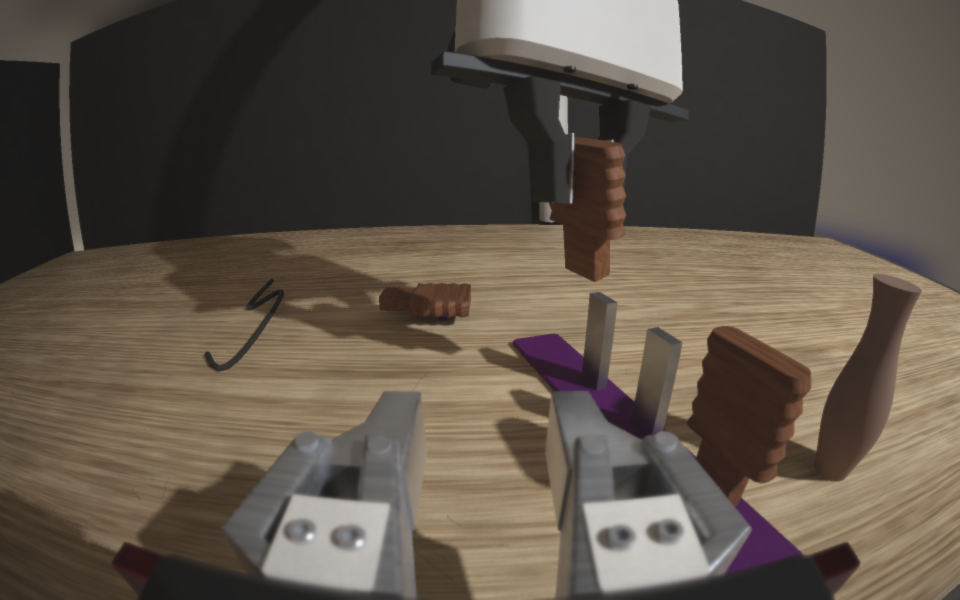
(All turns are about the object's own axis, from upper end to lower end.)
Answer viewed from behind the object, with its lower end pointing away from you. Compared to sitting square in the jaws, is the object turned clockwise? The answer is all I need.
No
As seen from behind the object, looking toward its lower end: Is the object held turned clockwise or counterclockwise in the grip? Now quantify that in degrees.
Counterclockwise, 7 deg
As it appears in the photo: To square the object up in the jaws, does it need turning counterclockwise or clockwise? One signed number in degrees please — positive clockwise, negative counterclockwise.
7
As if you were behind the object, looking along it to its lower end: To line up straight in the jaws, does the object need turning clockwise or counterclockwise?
Clockwise
